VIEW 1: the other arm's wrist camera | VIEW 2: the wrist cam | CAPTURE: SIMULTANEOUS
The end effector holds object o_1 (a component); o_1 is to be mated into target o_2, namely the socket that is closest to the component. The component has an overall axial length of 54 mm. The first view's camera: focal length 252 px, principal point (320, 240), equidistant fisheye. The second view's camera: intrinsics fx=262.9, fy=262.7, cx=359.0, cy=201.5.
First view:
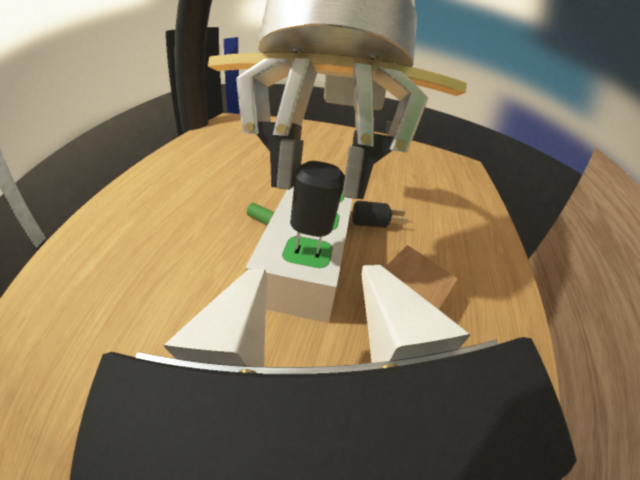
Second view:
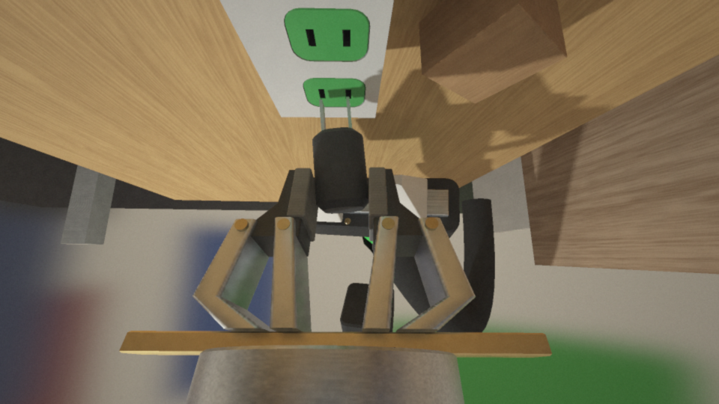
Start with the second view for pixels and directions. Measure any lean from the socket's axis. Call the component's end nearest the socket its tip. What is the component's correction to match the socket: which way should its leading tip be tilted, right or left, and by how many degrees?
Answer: Right, 5 degrees
